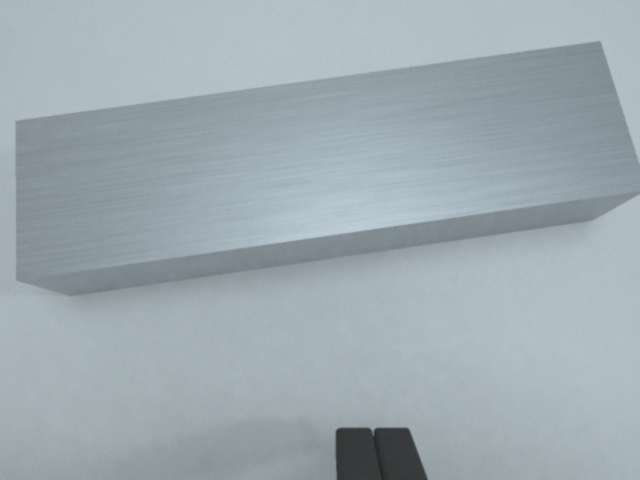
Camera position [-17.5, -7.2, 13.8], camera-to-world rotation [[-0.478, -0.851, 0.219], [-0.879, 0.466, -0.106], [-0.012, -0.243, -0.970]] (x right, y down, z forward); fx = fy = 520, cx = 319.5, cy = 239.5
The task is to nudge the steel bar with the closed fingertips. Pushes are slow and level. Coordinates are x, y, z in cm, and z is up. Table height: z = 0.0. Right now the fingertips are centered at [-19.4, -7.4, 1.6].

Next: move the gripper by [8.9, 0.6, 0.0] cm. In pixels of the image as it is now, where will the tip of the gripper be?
[179, 127]

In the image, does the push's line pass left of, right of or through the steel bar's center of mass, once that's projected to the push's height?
Left of it

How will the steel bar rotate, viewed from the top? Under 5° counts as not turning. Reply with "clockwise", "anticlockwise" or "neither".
clockwise
